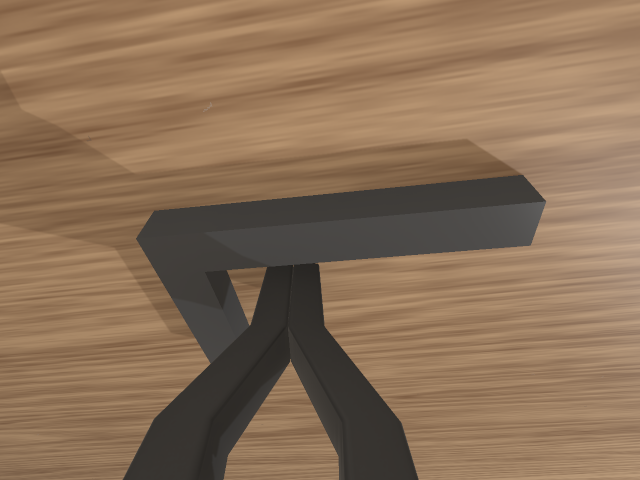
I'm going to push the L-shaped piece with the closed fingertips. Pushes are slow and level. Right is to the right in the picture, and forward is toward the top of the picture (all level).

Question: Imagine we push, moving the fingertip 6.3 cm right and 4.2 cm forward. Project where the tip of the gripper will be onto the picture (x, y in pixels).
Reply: [502, 188]

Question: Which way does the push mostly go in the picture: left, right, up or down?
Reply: right

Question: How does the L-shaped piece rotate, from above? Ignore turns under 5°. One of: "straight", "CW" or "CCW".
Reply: CCW

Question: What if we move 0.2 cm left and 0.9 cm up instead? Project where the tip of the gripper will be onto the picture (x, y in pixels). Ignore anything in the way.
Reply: [286, 303]
